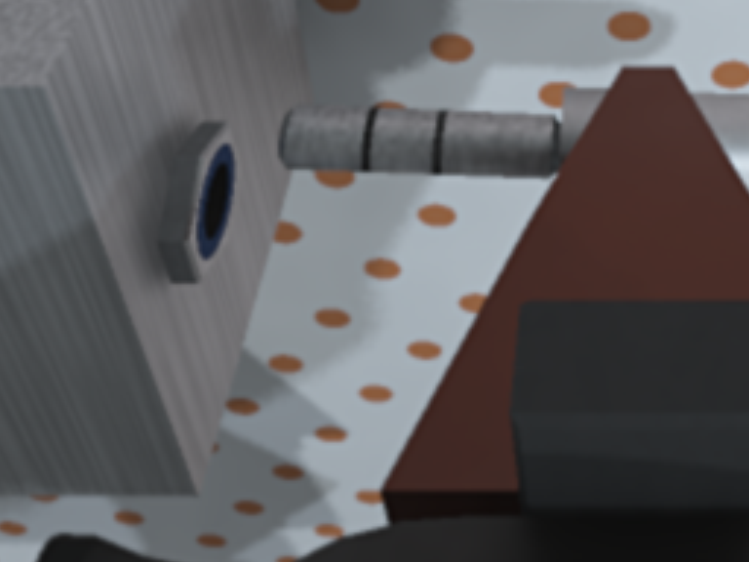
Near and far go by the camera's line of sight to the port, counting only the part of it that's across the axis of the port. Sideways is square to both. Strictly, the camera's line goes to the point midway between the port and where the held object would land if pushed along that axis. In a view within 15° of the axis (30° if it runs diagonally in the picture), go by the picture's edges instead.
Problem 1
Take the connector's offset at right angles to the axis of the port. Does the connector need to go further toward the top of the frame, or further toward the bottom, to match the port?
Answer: Further toward the bottom
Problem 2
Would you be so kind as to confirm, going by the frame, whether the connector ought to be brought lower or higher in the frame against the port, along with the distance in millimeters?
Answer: Lower, 6 mm
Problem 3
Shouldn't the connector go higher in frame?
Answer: No
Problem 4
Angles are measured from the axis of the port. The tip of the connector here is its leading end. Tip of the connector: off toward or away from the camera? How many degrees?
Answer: Toward, 3°
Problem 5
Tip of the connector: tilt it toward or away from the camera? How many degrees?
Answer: Away, 3°
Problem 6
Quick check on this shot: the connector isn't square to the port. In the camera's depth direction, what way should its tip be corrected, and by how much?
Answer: Away from the camera, 3°
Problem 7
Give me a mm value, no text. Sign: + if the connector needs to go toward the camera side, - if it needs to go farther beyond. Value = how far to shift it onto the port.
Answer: 4
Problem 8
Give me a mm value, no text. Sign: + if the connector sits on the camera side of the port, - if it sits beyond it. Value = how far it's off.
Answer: -4
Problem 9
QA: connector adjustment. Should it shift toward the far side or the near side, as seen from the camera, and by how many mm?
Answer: Near side, 4 mm
